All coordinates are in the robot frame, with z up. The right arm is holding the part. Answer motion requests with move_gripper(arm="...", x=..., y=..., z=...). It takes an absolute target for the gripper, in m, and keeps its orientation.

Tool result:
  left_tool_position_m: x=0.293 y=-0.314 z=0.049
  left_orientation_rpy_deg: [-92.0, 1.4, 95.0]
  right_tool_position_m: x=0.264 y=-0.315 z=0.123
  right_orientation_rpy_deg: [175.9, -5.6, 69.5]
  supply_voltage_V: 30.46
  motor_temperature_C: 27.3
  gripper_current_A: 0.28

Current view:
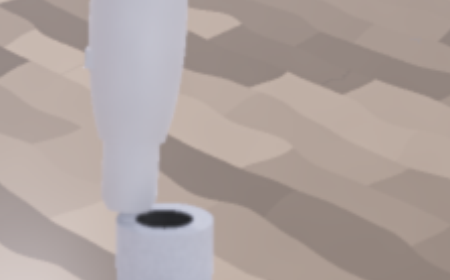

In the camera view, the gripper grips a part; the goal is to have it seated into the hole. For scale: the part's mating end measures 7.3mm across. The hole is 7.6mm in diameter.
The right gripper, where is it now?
x=0.264 y=-0.315 z=0.123
